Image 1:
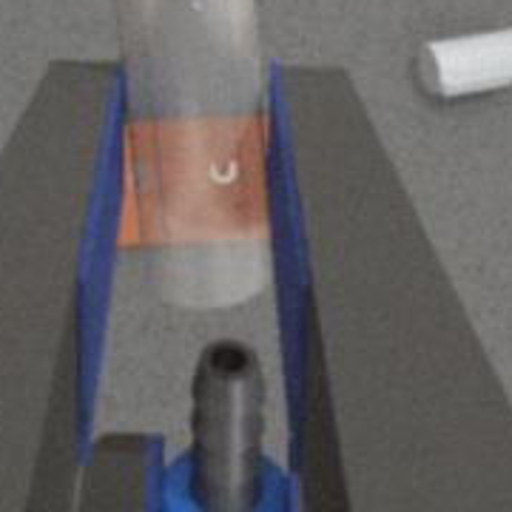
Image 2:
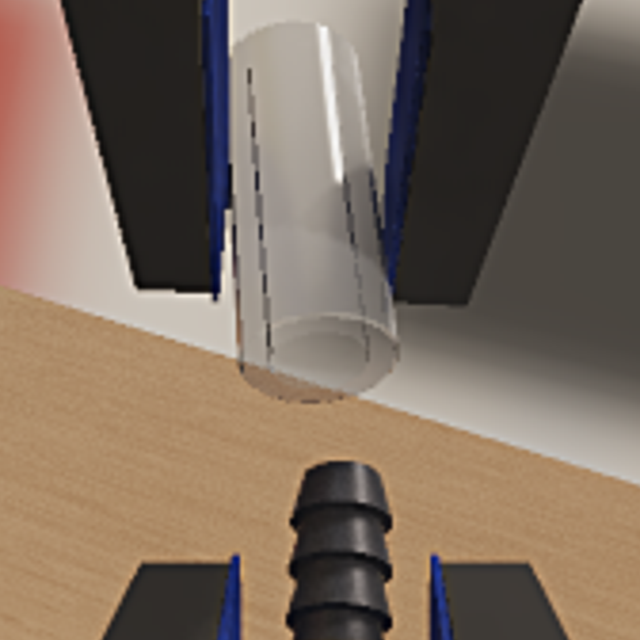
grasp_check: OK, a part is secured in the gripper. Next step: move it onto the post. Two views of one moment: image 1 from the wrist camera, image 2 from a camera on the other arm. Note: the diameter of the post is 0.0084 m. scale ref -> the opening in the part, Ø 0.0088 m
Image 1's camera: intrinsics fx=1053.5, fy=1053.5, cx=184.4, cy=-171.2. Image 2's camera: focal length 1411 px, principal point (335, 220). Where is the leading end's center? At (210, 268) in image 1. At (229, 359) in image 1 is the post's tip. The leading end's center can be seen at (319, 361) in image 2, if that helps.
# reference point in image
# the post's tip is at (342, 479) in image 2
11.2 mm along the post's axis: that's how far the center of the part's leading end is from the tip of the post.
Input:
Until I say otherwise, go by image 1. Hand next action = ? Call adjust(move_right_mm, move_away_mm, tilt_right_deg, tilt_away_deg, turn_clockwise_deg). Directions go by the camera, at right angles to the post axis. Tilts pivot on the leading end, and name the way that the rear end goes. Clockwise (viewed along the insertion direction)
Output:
adjust(2.3, 0.1, 7, -2, 0)
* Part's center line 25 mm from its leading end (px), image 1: (187, 48)
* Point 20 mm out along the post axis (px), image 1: (234, 194)
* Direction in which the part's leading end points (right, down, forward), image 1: [0.10, 0.98, 0.18]
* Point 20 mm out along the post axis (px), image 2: (347, 280)
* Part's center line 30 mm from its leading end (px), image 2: (294, 113)
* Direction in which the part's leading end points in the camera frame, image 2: [0.09, 0.77, -0.63]
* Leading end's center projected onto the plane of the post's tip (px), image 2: (314, 477)
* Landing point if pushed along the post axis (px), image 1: (208, 359)
